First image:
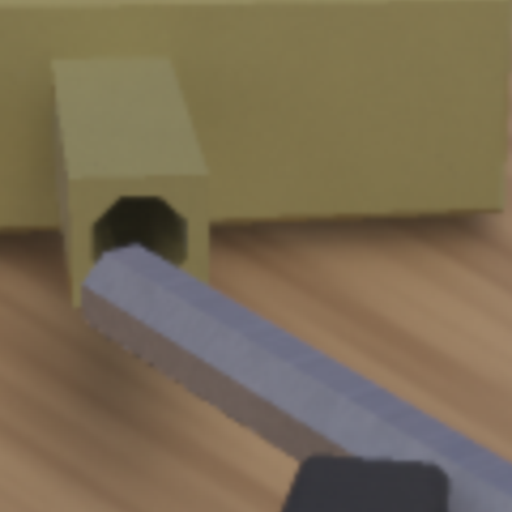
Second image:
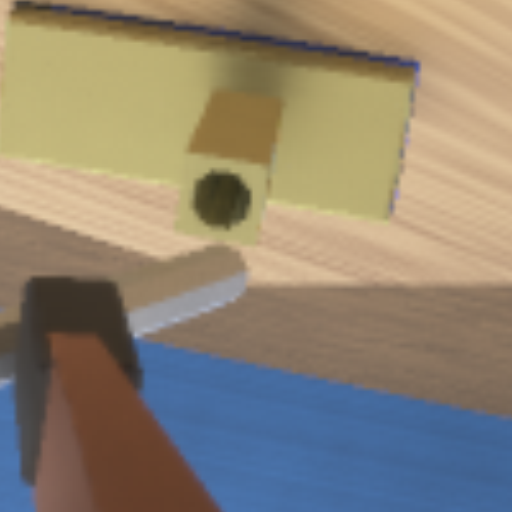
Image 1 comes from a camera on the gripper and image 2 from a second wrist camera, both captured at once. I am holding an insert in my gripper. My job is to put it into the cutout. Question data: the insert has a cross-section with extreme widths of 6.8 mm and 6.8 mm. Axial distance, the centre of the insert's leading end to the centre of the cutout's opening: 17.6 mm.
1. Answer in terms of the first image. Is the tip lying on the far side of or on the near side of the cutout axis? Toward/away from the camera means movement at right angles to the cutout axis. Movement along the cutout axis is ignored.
near side
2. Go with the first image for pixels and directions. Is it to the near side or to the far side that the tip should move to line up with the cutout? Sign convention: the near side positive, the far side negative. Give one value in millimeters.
-3
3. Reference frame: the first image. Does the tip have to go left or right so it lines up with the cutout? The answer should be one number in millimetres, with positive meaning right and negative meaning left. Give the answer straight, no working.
2
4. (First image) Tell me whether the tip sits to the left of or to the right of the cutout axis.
left
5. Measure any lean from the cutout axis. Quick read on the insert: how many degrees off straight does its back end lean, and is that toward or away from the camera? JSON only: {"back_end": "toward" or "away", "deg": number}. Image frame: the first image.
{"back_end": "away", "deg": 8}
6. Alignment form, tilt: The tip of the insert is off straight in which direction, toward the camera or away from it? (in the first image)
The tip is off straight by 8° toward the camera.
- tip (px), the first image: (119, 289)
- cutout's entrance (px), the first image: (140, 241)
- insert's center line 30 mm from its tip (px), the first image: (376, 447)
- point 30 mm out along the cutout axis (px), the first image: (174, 391)
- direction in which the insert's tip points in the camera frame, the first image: [-0.66, -0.34, 0.67]
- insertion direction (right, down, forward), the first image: [-0.22, -0.37, 0.90]
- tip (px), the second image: (225, 272)
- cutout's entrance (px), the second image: (221, 199)
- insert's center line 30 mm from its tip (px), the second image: (63, 327)
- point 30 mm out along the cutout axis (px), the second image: (192, 284)
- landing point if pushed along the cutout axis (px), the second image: (238, 223)
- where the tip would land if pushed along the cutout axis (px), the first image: (104, 210)
